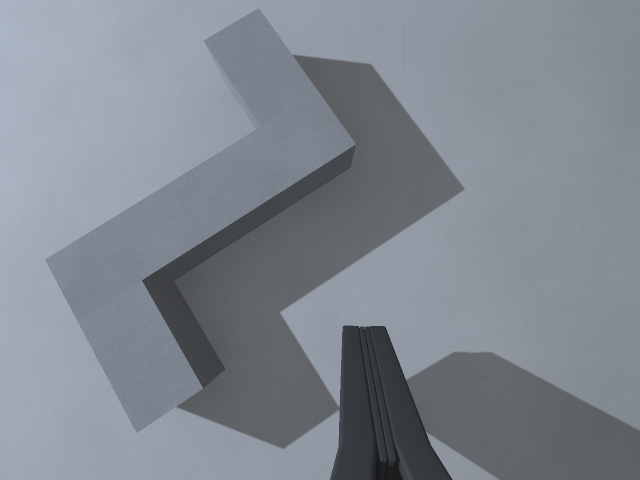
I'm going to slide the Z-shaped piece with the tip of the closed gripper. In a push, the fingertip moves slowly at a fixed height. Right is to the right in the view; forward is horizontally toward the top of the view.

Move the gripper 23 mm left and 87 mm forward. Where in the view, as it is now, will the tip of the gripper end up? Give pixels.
(278, 60)

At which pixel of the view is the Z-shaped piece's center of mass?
(214, 208)

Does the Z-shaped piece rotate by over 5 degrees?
Yes

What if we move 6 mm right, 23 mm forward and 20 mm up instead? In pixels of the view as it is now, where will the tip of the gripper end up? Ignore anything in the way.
(401, 271)

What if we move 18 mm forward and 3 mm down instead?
(359, 290)

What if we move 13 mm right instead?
(412, 361)
